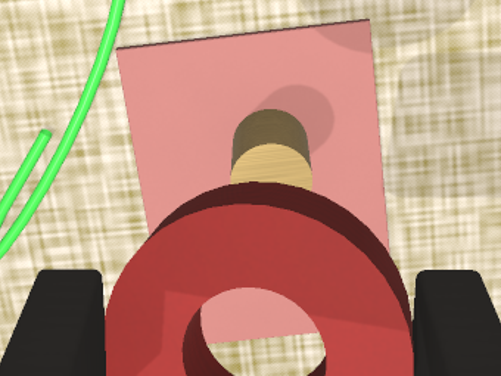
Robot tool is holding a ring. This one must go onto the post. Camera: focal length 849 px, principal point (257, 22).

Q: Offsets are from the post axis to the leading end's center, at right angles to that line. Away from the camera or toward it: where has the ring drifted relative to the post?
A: Toward it

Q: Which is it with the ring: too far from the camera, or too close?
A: Too close to the camera, 13 mm.

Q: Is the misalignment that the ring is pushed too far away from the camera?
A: No

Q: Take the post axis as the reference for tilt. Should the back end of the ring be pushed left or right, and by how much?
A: Right, 9°

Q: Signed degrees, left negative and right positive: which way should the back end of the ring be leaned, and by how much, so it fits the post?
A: +9°

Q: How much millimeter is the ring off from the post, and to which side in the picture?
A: 2 mm to the left

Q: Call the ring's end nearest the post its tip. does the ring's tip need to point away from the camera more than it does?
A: no
